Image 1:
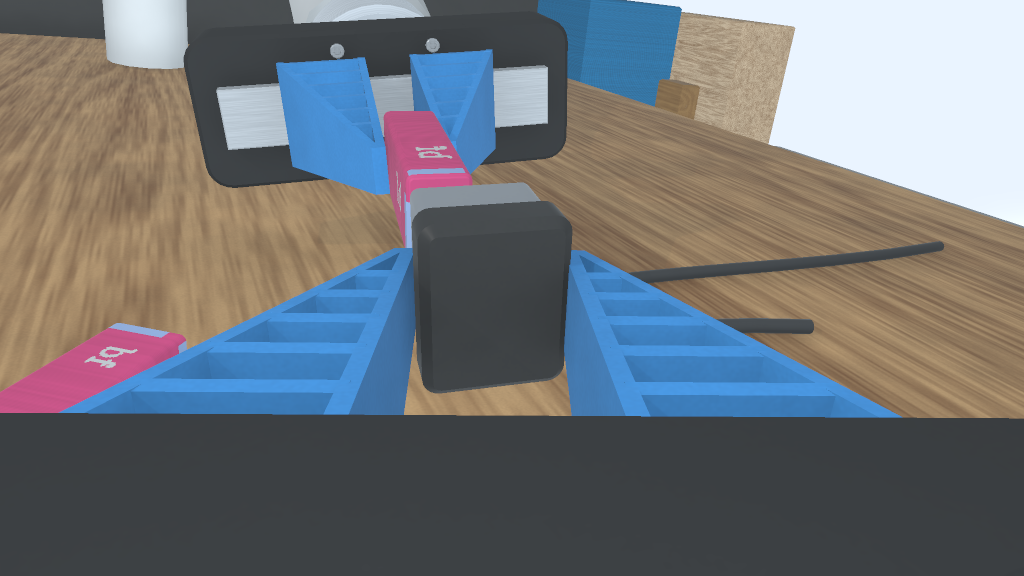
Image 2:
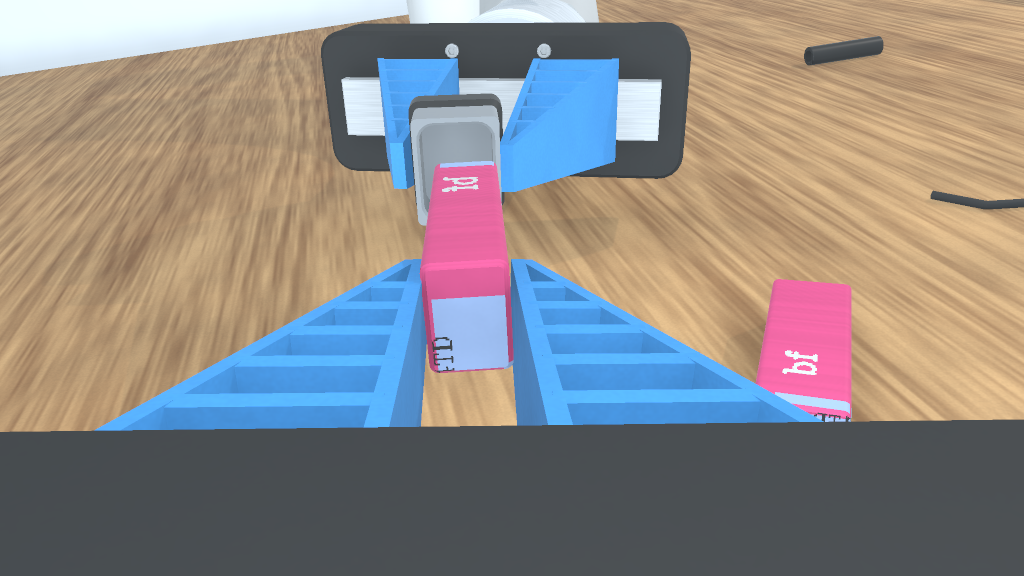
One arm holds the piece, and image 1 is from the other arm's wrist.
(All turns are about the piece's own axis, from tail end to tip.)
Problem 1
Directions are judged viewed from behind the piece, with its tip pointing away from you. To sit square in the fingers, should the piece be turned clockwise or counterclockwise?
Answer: Clockwise

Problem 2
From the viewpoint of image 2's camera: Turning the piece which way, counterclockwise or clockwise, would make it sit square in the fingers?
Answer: Clockwise

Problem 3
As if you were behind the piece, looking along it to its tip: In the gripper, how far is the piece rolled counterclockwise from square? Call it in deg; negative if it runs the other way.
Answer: +4

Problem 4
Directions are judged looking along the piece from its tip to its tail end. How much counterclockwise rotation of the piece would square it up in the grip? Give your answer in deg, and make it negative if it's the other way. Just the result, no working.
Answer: +4
